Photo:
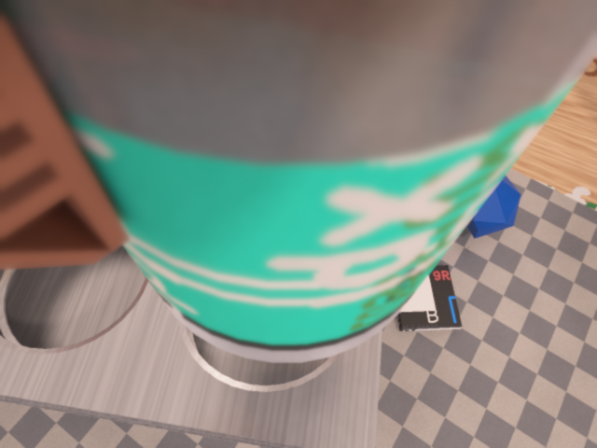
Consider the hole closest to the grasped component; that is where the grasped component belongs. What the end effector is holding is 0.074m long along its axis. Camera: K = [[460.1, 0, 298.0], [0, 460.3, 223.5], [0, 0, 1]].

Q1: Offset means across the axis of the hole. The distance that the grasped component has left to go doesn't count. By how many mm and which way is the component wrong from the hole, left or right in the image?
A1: 5.5 mm right
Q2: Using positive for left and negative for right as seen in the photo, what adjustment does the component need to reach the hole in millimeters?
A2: +5.5 mm
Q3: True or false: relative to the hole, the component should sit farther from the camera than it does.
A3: True
